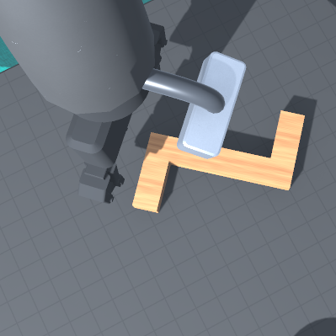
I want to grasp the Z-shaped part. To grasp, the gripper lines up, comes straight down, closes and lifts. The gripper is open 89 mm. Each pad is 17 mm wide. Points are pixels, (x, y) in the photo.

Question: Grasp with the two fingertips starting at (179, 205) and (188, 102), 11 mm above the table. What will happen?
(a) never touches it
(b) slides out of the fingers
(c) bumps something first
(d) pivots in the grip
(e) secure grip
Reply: e
